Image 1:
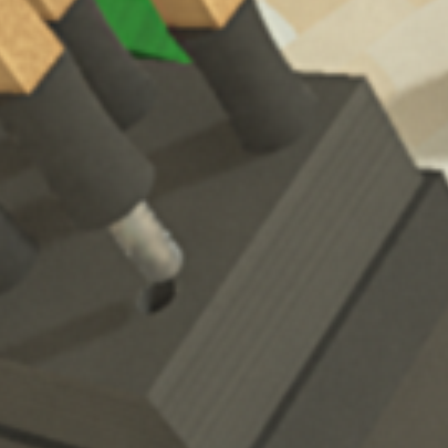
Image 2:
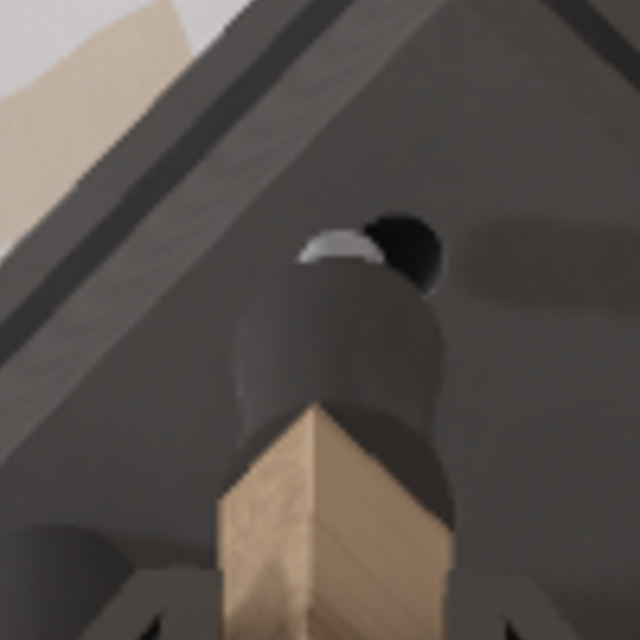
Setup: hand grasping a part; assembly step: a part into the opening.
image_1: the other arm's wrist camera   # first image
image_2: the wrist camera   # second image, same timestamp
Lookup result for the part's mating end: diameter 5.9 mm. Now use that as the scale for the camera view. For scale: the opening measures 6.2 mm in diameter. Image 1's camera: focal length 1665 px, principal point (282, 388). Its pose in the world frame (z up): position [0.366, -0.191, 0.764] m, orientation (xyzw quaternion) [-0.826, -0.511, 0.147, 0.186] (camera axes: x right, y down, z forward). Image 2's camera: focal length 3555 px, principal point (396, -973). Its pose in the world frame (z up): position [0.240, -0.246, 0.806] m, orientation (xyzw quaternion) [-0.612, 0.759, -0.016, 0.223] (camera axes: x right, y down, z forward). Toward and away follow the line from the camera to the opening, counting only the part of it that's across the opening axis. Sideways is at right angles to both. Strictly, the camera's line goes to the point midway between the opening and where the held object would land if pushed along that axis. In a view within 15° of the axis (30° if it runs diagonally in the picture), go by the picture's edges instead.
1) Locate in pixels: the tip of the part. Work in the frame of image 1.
(164, 266)
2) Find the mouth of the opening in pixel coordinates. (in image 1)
(156, 296)
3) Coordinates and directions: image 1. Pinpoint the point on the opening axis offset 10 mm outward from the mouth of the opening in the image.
(120, 248)
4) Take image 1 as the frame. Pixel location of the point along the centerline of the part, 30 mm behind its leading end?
(46, 108)
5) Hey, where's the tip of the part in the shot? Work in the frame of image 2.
(341, 273)
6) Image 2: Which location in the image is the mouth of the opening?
(398, 261)
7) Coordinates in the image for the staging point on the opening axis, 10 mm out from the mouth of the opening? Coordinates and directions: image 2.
(399, 318)
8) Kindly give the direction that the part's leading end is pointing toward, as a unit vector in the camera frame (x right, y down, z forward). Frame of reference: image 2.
[-0.01, -0.02, 1.00]
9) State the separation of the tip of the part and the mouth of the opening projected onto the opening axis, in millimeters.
4.7 mm
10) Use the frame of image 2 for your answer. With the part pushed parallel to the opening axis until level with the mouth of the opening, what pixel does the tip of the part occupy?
(341, 247)
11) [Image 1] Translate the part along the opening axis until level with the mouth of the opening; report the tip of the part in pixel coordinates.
(181, 289)
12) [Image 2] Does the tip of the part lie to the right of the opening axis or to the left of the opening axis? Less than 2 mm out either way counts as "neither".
left
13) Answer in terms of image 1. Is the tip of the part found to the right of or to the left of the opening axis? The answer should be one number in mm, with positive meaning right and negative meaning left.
3.3
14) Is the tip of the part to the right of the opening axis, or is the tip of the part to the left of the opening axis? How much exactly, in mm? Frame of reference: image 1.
right, 3.3 mm
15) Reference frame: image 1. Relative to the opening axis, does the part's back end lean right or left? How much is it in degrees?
0°
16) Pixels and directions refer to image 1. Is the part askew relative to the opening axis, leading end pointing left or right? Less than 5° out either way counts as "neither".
neither
